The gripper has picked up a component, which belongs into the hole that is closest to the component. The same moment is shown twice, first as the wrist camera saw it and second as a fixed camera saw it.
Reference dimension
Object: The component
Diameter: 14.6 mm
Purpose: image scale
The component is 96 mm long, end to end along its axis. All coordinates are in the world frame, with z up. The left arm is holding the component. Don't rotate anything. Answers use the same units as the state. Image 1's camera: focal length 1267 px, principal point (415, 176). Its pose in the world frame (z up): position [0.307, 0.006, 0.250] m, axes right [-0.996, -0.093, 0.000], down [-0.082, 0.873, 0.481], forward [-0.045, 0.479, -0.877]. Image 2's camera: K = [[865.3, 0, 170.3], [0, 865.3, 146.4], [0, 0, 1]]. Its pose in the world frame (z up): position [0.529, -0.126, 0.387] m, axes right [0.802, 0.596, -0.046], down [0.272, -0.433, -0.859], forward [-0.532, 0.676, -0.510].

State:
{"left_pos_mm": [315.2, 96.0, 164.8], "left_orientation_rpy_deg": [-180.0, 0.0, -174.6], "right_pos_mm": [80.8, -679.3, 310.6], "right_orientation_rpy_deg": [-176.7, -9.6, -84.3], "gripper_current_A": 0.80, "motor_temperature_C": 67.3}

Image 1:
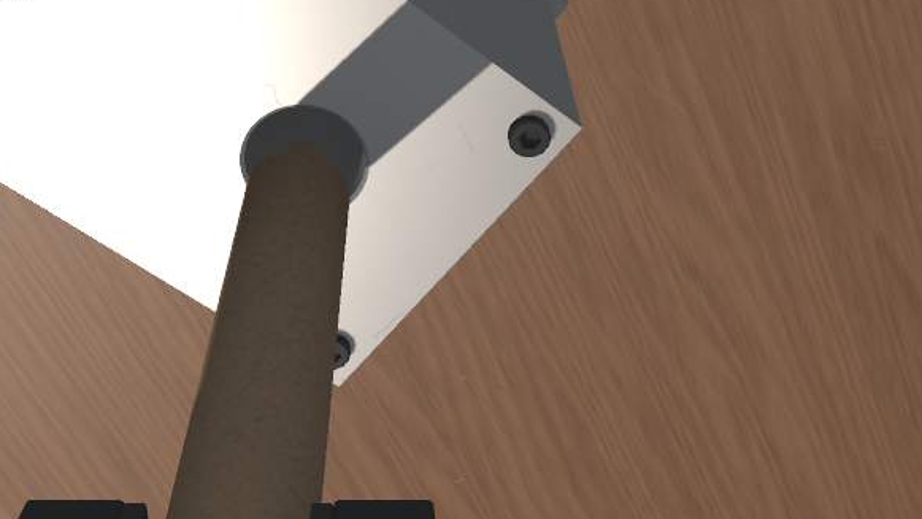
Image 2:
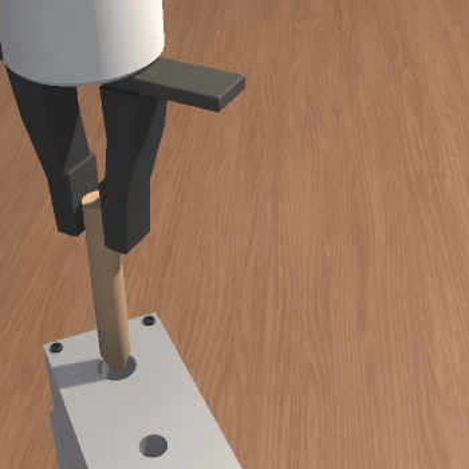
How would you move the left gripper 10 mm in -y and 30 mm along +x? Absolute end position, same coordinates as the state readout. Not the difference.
[345.2, 86.0, 164.8]

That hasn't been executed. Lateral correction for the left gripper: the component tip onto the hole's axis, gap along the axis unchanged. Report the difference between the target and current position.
[-0.2, 0.0, 0.0]
